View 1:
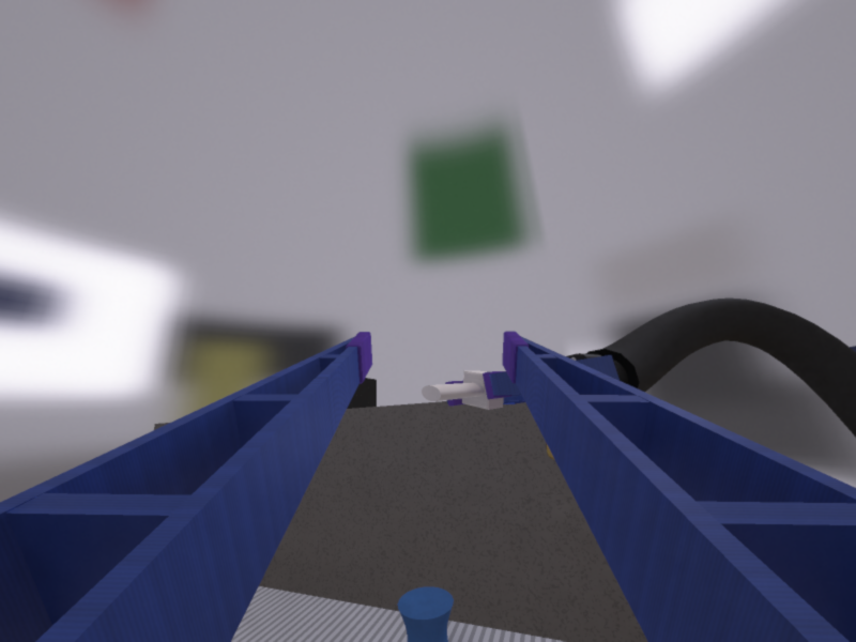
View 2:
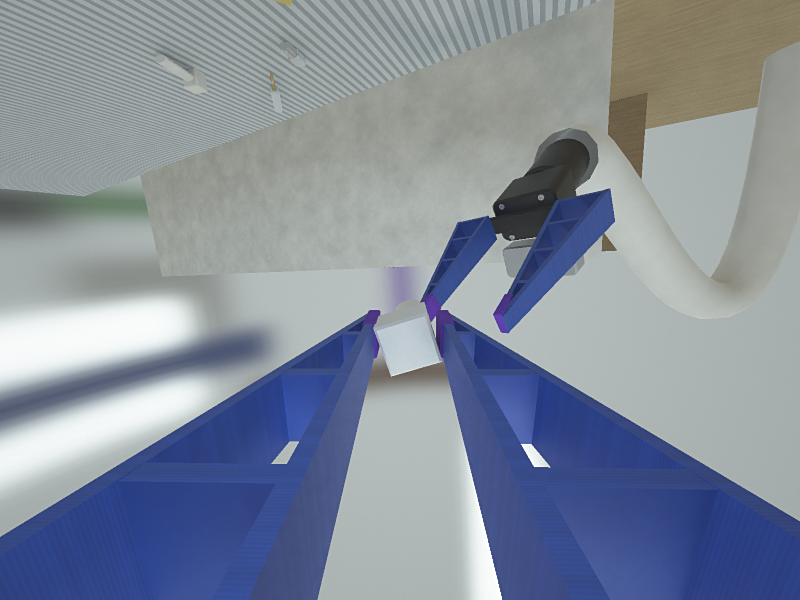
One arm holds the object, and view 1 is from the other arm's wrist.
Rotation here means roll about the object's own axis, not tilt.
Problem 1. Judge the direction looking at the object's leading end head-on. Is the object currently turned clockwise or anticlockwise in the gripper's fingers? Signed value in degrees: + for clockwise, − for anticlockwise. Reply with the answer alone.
18
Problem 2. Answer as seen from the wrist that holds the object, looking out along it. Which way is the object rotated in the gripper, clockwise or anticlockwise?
anticlockwise
